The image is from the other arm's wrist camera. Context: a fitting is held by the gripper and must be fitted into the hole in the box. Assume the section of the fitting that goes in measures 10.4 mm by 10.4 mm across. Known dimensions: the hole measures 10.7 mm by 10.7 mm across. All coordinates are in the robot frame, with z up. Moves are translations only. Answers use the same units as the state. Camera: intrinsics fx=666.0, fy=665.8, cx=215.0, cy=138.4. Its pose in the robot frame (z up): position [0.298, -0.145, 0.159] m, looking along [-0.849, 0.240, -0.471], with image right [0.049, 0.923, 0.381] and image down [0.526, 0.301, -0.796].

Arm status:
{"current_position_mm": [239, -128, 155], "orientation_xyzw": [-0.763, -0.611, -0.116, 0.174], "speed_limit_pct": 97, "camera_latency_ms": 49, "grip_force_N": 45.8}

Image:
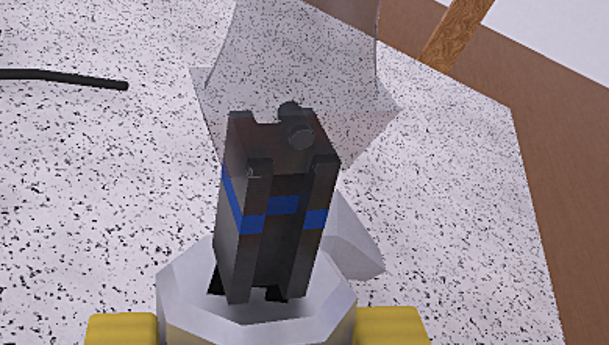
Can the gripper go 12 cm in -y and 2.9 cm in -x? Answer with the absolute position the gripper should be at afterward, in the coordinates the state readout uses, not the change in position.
[210, -248, 155]

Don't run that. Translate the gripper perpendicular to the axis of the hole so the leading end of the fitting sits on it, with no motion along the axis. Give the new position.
[237, -128, 155]
